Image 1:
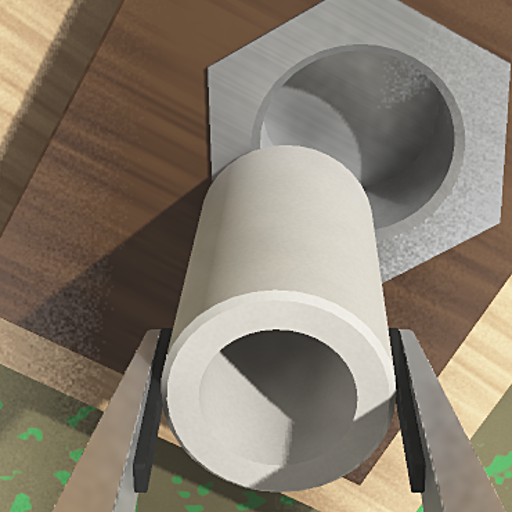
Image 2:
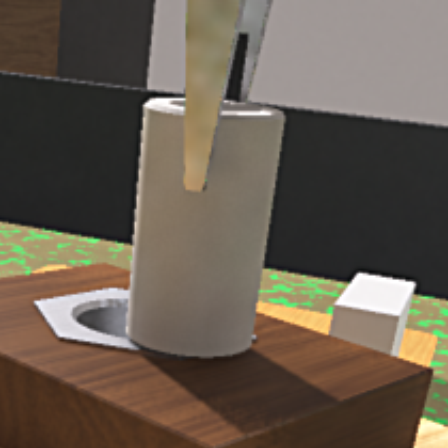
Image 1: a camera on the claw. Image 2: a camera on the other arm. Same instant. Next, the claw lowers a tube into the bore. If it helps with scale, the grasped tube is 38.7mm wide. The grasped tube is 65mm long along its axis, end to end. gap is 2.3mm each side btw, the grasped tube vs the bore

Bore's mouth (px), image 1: [358, 147]
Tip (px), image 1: [286, 225]
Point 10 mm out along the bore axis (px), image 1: [361, 164]
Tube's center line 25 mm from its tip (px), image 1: [283, 279]
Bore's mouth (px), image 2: [142, 318]
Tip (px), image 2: [188, 335]
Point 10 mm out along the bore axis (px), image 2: [146, 288]
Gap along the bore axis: 1.9 mm
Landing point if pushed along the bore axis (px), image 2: [188, 341]
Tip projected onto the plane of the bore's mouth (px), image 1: [286, 222]
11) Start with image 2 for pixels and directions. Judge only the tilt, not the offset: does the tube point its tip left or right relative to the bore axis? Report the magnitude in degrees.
1° right
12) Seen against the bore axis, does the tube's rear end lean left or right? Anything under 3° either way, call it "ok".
ok
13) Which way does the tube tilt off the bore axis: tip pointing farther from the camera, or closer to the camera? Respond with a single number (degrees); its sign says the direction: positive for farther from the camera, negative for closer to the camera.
1
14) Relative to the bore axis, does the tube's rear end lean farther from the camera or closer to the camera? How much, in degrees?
1° closer
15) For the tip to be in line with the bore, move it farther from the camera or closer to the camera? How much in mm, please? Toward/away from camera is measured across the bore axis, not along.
18.8 mm farther
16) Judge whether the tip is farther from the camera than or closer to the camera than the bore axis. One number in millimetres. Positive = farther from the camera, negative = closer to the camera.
-18.8
